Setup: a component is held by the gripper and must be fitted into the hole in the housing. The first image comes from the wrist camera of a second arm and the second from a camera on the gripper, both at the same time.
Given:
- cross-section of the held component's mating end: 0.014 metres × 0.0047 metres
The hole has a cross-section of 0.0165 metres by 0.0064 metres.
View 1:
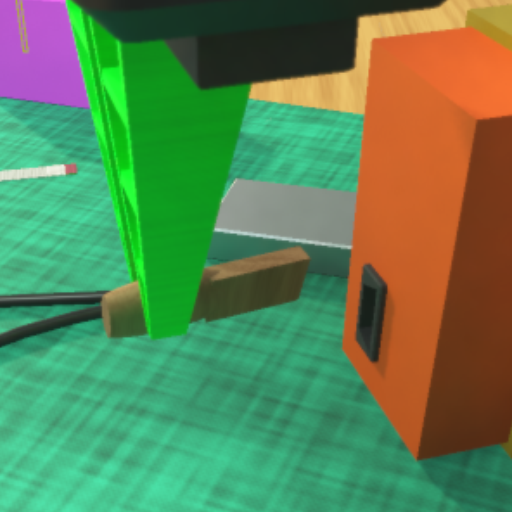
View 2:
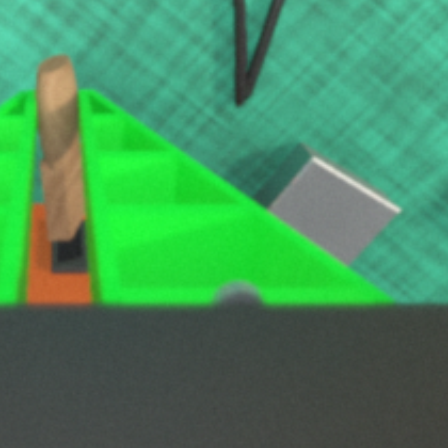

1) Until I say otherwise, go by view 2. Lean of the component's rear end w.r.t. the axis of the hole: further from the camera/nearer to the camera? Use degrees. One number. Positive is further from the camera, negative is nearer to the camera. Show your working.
If it were straight, the component would be seen about 53° from end-on
It's seen about 54° from end-on
Its rear end leans 54 - 53 = 1° further from the camera, so its tip points nearer to the camera
=> 1
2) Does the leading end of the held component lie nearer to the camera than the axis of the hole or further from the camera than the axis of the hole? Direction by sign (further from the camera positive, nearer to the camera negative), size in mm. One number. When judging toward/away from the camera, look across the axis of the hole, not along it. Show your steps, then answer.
View 2: tip at (69, 224), hole at (69, 241)
View 1: tip at (300, 270), hole at (366, 314)
Let g be the gap along the axis, d the offset away from view 2's camera, and s the offset to the right in view 2
s ≈ 0.0 mm
In view 2 it looks 3.7 mm out along the axis: 0.78 g + 0.62 d = 3.7
In view 1 it looks -11.1 mm across the axis (down is positive): 0.79 d - 0.61 s = -11.1
Solving: g = 15.9 mm, d = -14.1 mm
=> -14.1
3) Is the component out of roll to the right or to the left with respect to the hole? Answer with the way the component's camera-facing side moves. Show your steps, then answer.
Across its tip, its midline runs from (60, 223) to (77, 226)
Matched to the hole, that would run from (59, 225) to (78, 224)
So it's rolled about 22° to the left
=> left
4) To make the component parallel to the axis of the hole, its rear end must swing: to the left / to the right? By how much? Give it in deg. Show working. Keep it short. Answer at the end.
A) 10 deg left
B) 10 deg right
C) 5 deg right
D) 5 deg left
Tip at (69, 224)
30 mm back along its center line: (58, 109)
If it were straight, that would be at (69, 110)
The difference has a component of 11.1 px to the left
At about 4.45 px/mm, that's 11.1 / 4.45 = 2.5 mm
Its rear end leans asin(2.5 / 30) = 5° that way, so its tip points to the right
=> C
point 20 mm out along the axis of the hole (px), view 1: (278, 329)
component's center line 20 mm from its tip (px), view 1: (207, 292)
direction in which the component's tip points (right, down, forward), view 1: [0.95, -0.25, 0.21]
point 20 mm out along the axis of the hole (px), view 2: (69, 176)
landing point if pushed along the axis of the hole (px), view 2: (69, 280)
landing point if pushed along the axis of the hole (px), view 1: (374, 258)
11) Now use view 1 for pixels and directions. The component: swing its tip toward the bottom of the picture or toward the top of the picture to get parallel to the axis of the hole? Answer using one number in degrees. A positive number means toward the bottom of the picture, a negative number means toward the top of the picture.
4
